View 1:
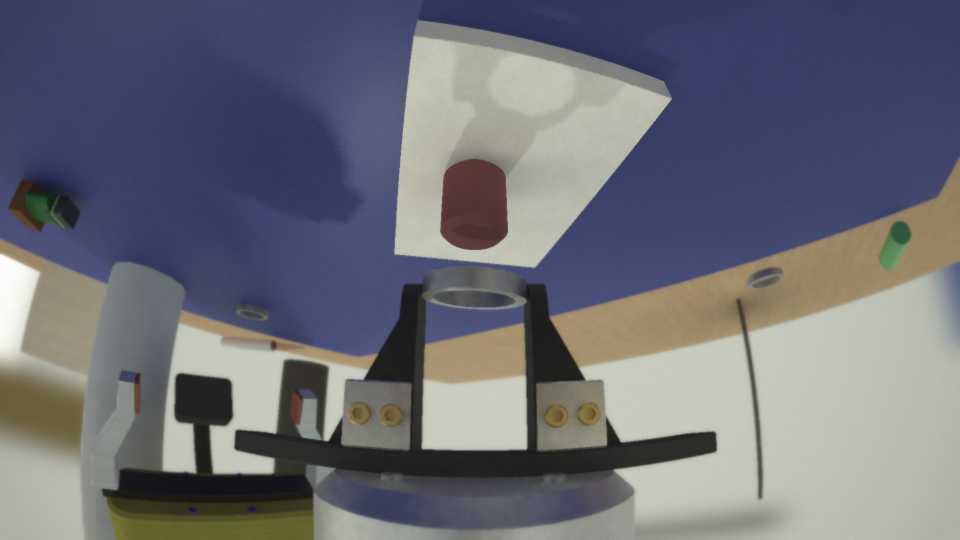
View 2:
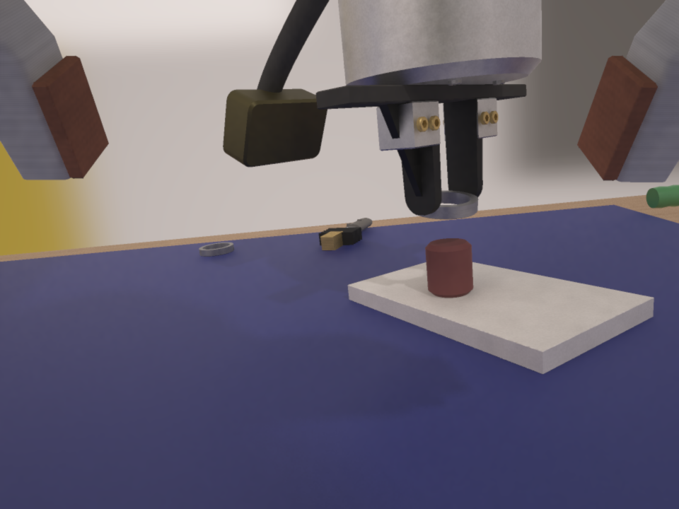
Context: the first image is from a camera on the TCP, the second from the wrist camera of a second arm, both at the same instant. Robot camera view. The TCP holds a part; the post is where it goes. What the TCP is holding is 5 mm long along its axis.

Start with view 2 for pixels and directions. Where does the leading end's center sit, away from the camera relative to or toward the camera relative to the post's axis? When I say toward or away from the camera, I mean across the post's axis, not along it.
Away

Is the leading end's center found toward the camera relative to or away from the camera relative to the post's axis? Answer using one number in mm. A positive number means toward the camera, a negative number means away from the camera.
-1.2

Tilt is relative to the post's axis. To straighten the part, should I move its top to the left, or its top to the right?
Top to the left

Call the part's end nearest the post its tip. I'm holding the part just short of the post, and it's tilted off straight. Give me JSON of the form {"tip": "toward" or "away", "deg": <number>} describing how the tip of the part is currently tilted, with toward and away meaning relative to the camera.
{"tip": "away", "deg": 7}

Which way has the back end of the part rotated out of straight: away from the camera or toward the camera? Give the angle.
Toward the camera, 7°

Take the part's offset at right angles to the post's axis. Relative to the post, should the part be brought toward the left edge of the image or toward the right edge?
It should be brought toward the right edge.

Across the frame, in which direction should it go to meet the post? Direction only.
right

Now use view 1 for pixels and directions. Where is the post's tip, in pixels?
[474, 237]

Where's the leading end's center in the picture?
[475, 280]

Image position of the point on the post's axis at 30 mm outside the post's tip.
[473, 335]

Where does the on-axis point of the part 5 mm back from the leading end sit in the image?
[474, 298]

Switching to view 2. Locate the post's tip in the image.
[447, 242]

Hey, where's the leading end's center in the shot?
[443, 210]

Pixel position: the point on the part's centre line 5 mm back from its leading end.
[444, 199]

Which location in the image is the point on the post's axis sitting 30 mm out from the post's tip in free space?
[444, 175]

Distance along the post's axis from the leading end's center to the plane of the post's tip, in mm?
14.5 mm

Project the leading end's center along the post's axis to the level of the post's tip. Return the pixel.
[445, 241]

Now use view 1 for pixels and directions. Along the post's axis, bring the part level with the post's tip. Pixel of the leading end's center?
[475, 235]

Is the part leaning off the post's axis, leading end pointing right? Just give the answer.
Yes

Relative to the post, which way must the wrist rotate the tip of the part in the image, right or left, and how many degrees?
Left, 3 degrees
